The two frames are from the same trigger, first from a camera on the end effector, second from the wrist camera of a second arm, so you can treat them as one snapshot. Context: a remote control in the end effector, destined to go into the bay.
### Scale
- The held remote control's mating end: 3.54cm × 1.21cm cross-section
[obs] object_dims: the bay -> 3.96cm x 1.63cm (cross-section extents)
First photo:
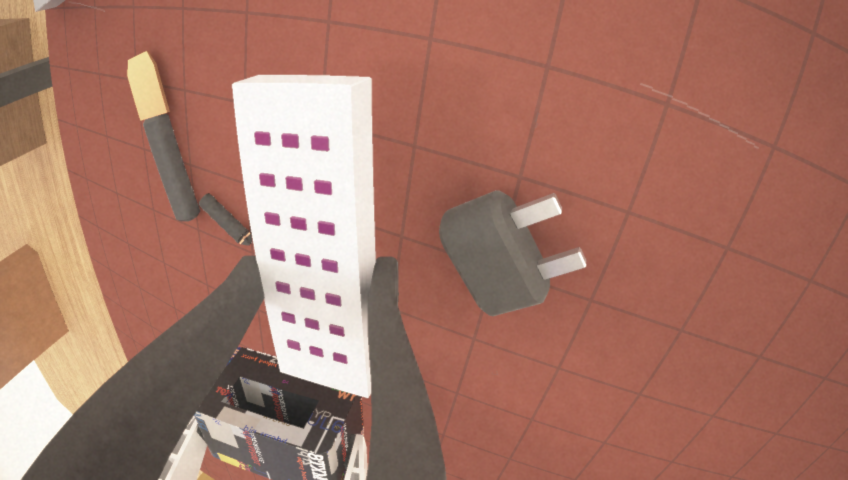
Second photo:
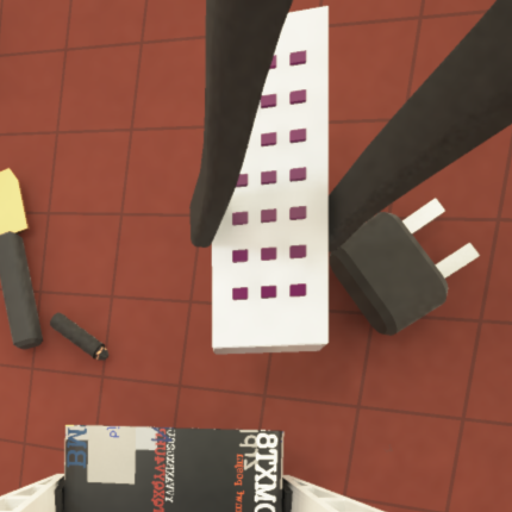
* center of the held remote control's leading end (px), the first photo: [329, 374]
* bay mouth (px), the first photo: [269, 401]
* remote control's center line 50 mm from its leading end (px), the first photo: [314, 258]
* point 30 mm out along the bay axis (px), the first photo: [256, 350]
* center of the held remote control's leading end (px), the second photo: [267, 349]
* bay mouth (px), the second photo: [174, 427]
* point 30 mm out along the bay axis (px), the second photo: [176, 338]
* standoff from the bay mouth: 26.7 mm
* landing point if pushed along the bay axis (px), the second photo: [265, 430]
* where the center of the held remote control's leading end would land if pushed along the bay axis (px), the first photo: [335, 419]
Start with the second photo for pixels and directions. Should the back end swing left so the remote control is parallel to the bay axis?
no
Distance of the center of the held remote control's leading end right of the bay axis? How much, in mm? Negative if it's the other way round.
30.0
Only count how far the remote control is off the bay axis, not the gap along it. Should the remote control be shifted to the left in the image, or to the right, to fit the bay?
It should be shifted to the left.
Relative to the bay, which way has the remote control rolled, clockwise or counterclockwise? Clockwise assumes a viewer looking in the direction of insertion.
clockwise
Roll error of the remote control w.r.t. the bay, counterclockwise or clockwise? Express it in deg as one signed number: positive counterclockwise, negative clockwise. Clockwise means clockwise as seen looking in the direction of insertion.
-4
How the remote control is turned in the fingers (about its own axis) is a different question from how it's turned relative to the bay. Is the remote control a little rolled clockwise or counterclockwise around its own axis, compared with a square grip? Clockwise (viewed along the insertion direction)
clockwise
